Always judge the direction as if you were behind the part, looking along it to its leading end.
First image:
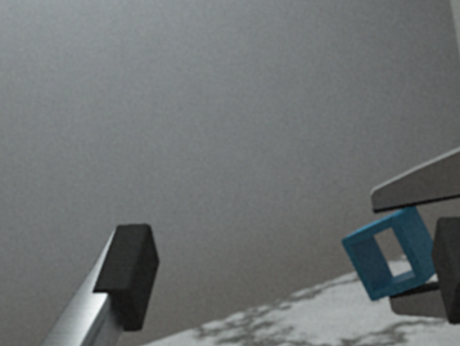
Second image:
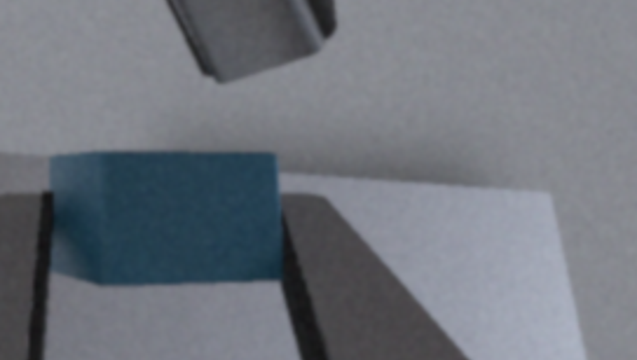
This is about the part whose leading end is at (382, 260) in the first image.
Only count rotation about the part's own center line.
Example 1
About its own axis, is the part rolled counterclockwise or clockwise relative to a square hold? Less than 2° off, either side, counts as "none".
Clockwise

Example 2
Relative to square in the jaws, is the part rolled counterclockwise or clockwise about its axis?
Clockwise
